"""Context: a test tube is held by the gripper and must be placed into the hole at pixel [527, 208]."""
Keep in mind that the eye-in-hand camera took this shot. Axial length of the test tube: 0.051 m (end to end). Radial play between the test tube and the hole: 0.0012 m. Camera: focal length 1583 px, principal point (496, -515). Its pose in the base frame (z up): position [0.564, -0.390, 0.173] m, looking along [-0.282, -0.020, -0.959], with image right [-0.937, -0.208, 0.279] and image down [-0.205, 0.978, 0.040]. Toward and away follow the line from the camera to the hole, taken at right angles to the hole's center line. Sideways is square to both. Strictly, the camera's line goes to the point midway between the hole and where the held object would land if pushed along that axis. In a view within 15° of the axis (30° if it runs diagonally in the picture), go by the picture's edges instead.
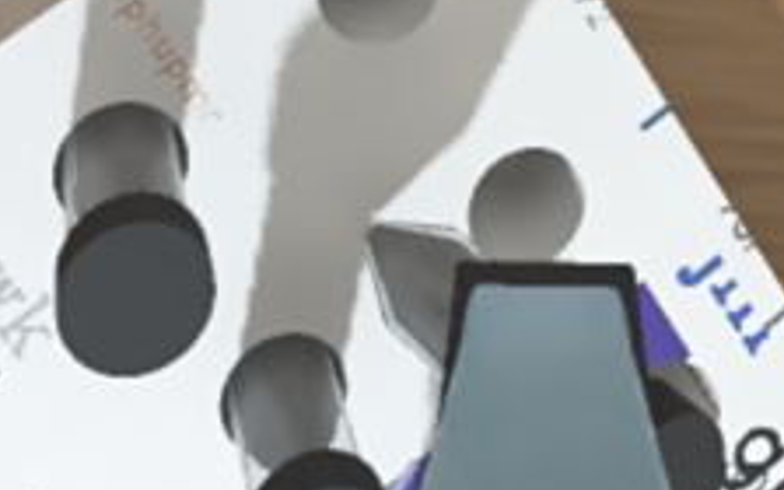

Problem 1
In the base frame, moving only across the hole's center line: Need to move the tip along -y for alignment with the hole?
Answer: yes

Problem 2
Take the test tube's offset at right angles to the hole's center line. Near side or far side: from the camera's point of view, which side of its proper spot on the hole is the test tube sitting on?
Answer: Near side

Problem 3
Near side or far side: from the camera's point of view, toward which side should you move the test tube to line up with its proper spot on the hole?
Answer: Far side

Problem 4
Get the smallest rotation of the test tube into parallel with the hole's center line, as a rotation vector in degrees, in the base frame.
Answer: [0, 22, 0]

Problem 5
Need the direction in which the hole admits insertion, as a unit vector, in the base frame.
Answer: [0.00, 0.00, -1.00]

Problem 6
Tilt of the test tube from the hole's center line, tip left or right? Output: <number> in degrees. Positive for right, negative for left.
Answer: -17

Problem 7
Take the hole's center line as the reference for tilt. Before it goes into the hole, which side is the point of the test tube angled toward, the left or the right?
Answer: It's angled toward the left.

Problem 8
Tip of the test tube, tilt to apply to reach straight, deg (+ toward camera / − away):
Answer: -14°

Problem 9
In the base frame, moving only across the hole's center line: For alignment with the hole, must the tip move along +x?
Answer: no
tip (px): (372, 232)
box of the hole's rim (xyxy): [467, 146, 585, 269]
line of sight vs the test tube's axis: 45°
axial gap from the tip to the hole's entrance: 2.2 mm
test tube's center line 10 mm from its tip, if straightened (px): (390, 275)
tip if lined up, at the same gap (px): (532, 217)
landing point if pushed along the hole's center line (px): (368, 223)
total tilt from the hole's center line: 22°
